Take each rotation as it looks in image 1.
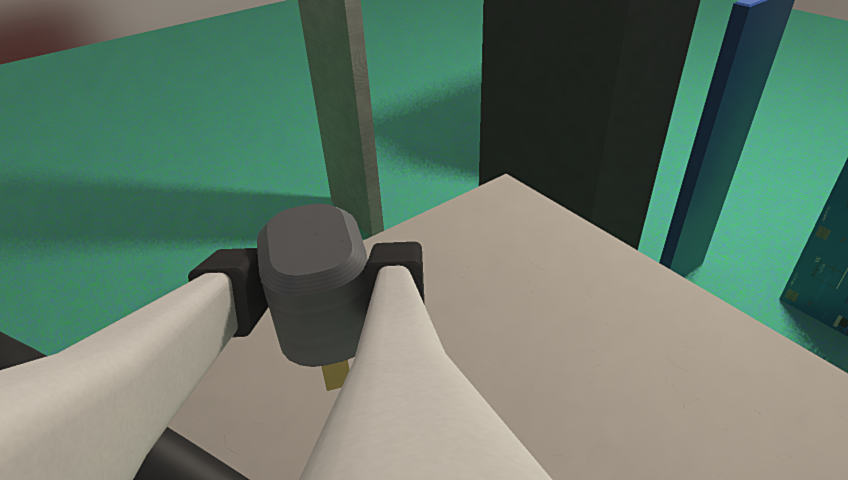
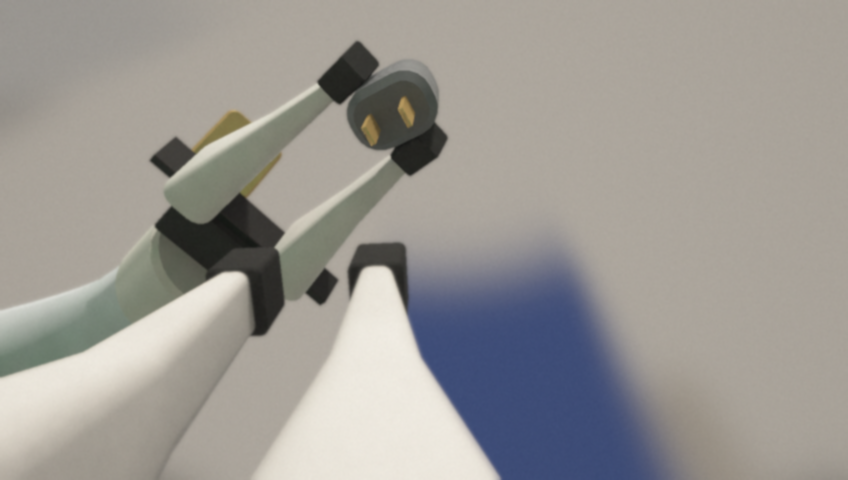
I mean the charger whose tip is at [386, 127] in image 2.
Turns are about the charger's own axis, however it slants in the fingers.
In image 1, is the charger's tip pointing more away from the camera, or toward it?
Away

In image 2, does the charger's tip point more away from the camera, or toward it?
Toward

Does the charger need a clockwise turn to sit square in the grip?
Yes
